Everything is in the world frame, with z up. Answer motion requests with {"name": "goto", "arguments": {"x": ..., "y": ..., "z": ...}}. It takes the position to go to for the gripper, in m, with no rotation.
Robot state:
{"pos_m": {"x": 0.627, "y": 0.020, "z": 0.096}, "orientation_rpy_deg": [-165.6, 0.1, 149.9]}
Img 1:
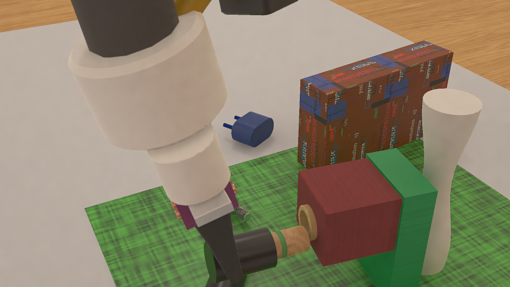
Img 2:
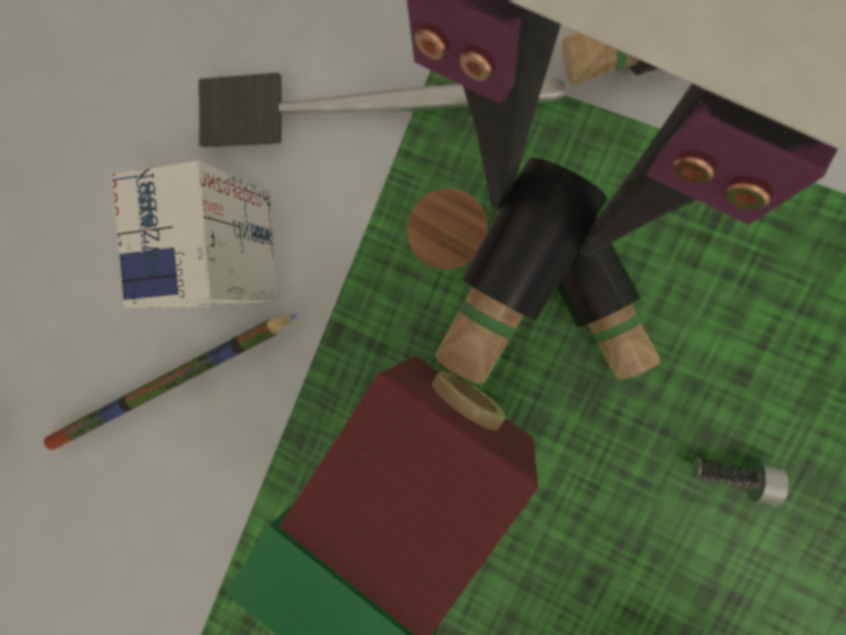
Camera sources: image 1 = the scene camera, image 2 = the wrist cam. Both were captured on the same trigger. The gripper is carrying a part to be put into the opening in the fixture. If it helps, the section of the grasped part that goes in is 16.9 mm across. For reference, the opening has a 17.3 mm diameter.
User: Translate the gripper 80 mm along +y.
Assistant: {"name": "goto", "arguments": {"x": 0.627, "y": 0.100, "z": 0.096}}
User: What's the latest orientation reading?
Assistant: [-165.6, 0.1, 149.9]
